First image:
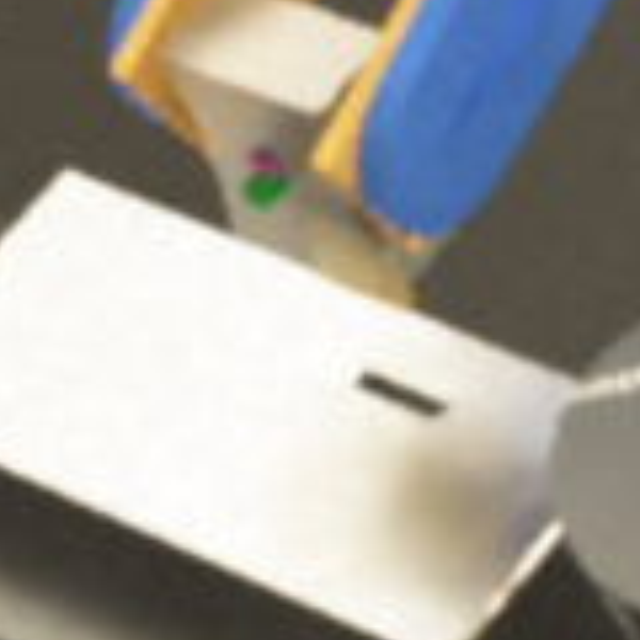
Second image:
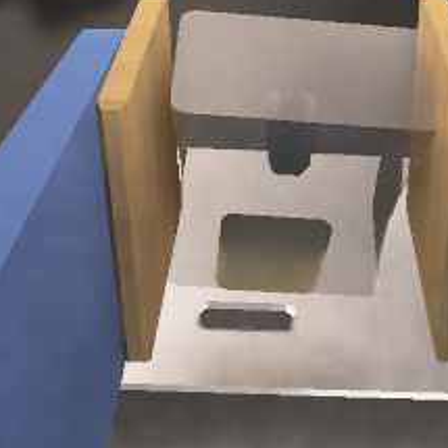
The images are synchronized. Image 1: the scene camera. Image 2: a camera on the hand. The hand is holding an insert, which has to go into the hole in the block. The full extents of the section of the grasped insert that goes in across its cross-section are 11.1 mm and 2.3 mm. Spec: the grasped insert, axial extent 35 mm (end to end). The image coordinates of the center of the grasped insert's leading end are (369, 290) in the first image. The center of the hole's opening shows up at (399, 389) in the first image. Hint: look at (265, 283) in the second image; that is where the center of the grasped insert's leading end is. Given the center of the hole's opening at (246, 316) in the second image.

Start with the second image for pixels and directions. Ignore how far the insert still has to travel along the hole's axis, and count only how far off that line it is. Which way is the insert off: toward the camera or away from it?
Toward the camera, 2 mm.
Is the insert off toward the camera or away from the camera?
toward the camera
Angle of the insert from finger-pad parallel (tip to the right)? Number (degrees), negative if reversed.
-6.8
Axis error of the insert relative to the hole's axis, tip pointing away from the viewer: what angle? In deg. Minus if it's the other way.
-0.2
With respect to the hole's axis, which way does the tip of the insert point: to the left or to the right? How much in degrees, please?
left, 2.3 deg
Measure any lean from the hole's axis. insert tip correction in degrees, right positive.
2.3
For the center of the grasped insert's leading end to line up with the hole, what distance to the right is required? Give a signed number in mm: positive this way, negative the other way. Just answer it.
-2
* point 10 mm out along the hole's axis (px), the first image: (375, 324)
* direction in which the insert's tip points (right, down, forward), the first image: [0.21, 0.68, 0.71]
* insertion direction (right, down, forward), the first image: [0.18, 0.66, 0.73]
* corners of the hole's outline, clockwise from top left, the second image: (200, 305), (292, 308), (292, 328), (199, 324)
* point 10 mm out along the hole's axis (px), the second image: (249, 275)
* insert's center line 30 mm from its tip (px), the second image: (300, 107)
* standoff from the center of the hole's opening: 12 mm
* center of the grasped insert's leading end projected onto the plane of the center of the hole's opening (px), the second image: (260, 333)
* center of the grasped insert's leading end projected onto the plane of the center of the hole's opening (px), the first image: (398, 370)
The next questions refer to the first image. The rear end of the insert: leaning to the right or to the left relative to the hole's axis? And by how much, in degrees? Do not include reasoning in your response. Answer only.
left, 1.4 deg
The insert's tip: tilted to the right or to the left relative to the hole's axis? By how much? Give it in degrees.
right, 1.4 deg
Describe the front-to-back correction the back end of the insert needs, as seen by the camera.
Leaning toward the camera
